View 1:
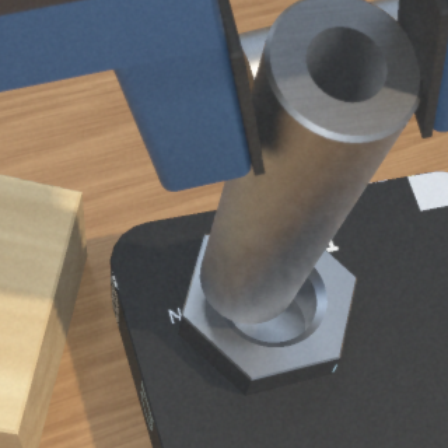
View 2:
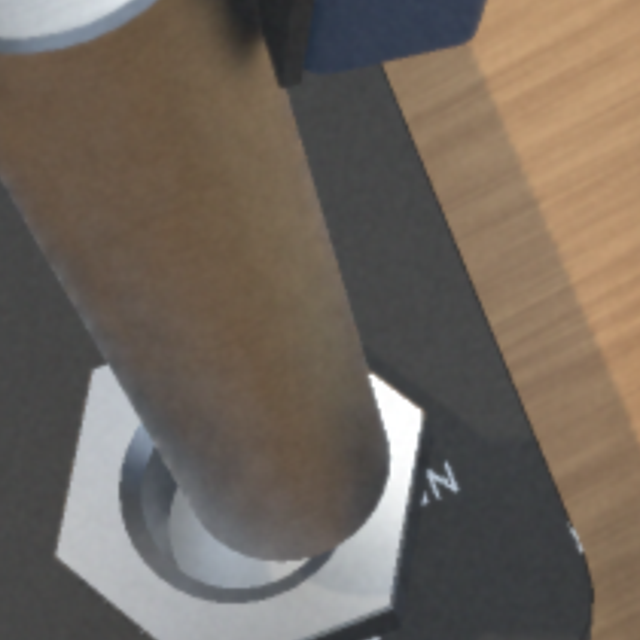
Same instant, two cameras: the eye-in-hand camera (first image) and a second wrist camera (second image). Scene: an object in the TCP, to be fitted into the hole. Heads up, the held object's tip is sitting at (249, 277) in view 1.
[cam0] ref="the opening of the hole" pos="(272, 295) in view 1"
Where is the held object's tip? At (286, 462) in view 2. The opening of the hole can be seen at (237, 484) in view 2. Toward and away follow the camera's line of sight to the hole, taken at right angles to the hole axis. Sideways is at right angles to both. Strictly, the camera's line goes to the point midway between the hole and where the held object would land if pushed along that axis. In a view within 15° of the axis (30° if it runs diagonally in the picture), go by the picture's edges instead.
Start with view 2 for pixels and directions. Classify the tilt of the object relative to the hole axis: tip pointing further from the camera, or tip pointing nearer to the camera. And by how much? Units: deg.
Nearer, 7 degrees
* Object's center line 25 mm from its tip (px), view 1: (267, 237)
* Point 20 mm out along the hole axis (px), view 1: (286, 256)
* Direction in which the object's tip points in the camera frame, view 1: [-0.30, 0.22, 0.93]
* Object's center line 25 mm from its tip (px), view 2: (240, 356)
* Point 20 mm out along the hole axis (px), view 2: (203, 432)
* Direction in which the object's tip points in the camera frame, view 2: [0.18, 0.33, 0.93]
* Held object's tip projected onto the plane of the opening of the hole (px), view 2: (296, 482)
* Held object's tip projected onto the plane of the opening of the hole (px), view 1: (244, 292)

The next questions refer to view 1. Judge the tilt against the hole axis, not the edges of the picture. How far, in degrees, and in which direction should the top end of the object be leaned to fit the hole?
3° to the left
